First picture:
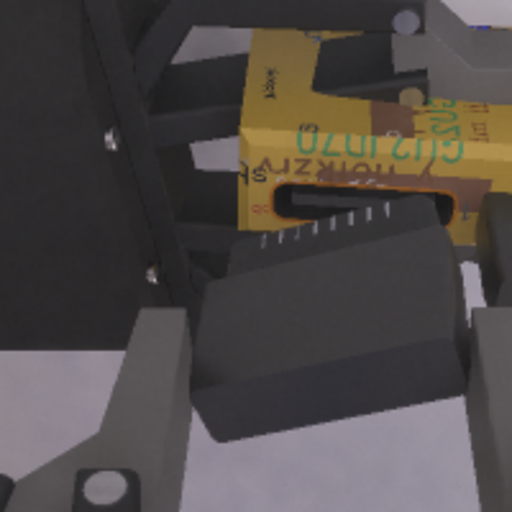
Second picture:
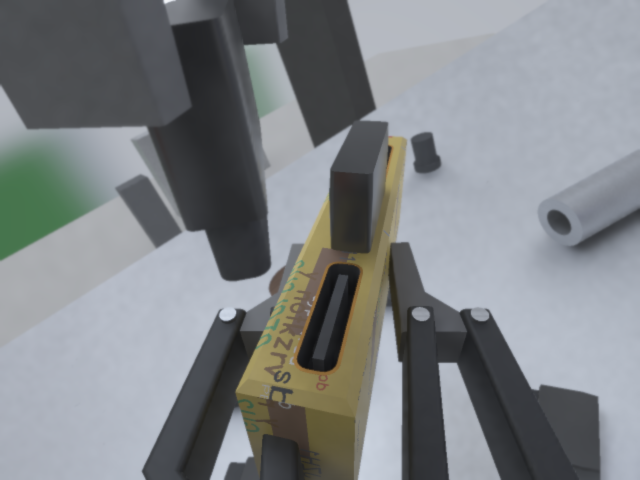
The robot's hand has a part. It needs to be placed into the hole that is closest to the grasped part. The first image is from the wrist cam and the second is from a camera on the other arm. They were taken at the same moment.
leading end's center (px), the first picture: (333, 237)
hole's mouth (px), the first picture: (362, 205)
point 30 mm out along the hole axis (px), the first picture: (365, 321)
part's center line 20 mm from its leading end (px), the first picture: (329, 321)
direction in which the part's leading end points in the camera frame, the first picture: [0.09, -0.64, 0.76]
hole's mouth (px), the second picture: (332, 309)
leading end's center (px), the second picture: (246, 221)
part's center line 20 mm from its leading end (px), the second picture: (217, 113)
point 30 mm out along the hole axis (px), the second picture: (328, 193)
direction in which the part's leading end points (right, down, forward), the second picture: [0.11, 0.80, 0.59]
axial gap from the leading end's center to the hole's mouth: 26 mm
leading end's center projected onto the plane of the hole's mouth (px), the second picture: (263, 320)
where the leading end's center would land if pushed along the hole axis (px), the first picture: (334, 139)
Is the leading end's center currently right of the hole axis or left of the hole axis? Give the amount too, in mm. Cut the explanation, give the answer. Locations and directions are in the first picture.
5 mm left
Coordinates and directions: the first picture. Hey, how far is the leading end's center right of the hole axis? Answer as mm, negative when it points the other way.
-5
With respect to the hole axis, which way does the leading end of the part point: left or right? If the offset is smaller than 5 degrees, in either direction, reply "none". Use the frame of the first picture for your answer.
none
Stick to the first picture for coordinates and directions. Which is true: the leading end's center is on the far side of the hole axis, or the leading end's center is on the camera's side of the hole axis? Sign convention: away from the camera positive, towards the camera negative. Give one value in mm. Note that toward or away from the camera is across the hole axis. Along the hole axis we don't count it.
-15
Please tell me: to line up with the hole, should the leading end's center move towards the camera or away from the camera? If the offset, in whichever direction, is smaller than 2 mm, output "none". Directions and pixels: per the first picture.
away
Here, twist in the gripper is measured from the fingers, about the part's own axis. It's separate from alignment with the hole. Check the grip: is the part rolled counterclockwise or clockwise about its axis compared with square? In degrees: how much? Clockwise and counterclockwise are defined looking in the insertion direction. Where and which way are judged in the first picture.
18 degrees counterclockwise
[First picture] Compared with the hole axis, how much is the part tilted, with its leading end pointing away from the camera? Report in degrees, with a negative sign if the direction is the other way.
4
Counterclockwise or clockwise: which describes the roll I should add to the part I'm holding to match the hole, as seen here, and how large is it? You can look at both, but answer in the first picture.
Clockwise, 23°.
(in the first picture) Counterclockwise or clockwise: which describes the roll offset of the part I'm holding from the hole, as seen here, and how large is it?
Counterclockwise, 23°.
